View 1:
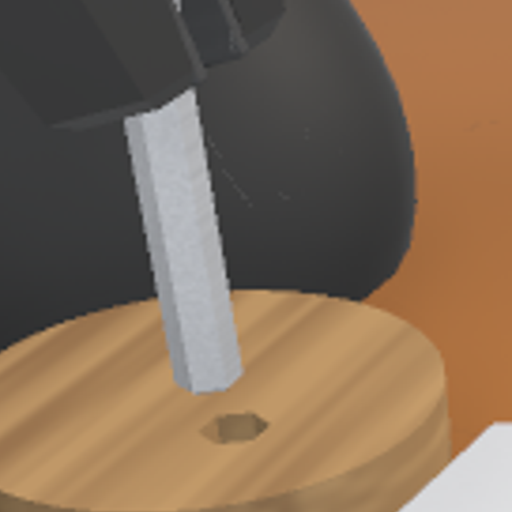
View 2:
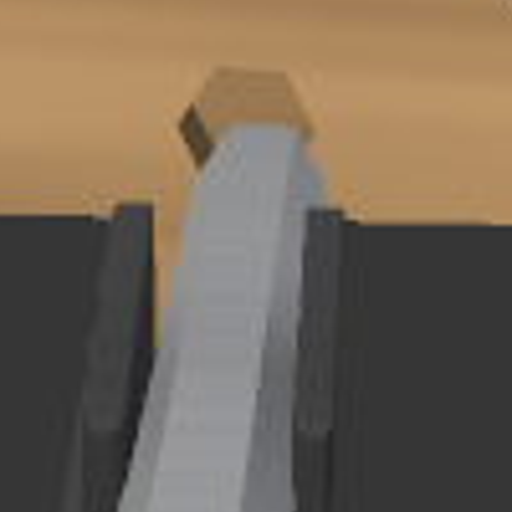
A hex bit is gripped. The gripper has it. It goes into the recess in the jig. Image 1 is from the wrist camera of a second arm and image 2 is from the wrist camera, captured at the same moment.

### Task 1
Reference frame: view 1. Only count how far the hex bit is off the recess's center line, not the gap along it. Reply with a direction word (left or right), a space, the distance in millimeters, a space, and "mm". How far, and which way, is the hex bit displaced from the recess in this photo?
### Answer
left 1.6 mm
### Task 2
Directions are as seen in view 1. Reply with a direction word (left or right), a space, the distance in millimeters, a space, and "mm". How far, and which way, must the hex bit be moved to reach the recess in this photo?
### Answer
right 1.6 mm
